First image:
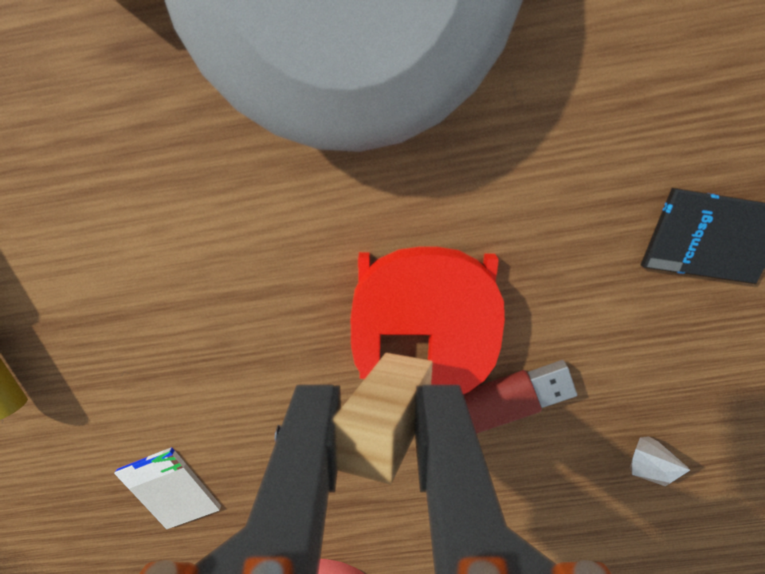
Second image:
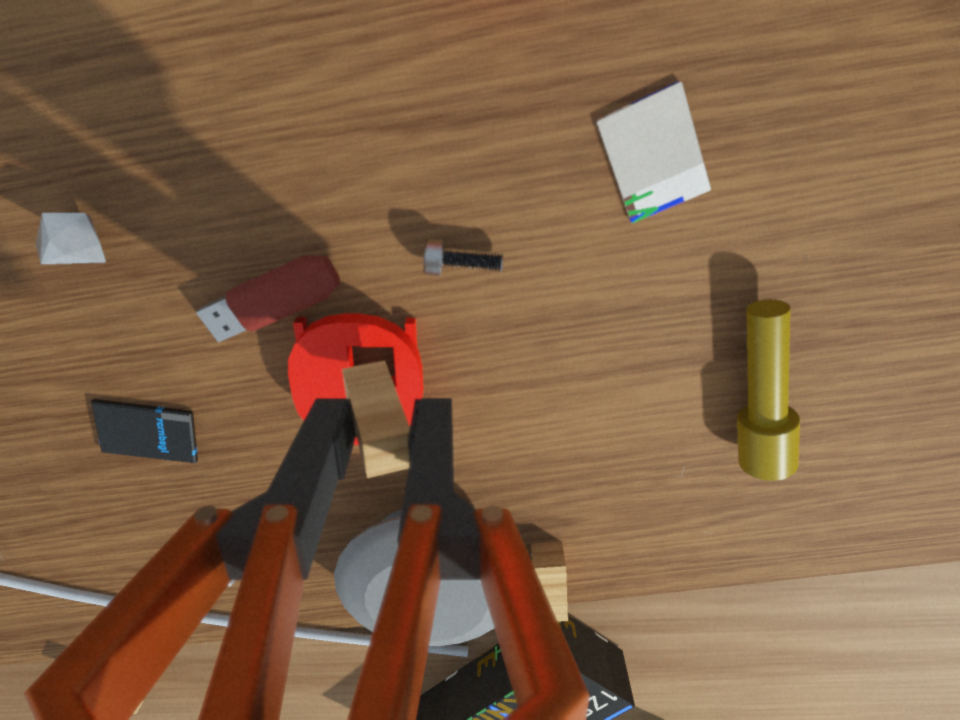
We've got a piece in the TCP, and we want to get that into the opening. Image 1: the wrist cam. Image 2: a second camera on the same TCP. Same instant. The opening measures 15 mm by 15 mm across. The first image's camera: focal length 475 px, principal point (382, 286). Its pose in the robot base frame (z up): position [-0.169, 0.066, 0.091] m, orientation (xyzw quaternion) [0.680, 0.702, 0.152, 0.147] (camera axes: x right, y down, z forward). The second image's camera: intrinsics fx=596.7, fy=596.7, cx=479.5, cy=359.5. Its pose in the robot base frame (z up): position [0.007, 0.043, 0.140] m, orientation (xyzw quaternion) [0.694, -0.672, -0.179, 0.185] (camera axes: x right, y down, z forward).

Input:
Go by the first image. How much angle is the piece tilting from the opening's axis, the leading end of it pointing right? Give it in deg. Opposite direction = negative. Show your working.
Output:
Leading end at (407, 378)
30 mm back along its center line: (368, 441)
If it were straight, that would be at (414, 459)
The difference has a component of 44.5 px left
At about 4.58 px/mm, that's 44.5 / 4.58 = 9.7 mm
Its rear end leans asin(9.7 / 30) = 19° that way, so its leading end points right
Final answer: +19
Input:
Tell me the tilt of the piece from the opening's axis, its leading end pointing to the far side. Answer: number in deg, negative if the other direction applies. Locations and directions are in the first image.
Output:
+9
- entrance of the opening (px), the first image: (405, 357)
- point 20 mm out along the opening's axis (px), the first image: (408, 400)
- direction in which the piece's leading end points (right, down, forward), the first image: [0.33, -0.29, 0.90]
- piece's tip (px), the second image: (365, 381)
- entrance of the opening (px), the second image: (371, 366)
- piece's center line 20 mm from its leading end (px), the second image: (378, 422)
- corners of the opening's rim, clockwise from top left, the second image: (346, 346), (393, 347), (396, 386), (351, 386)
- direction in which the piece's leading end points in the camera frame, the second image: [-0.33, -0.56, 0.76]
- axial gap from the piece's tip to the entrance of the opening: 9.9 mm
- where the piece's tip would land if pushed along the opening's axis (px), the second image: (370, 365)
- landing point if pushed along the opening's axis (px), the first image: (406, 358)
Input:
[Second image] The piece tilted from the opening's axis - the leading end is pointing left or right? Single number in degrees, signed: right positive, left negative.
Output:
-21
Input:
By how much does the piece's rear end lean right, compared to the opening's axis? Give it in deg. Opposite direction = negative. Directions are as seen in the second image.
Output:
+21
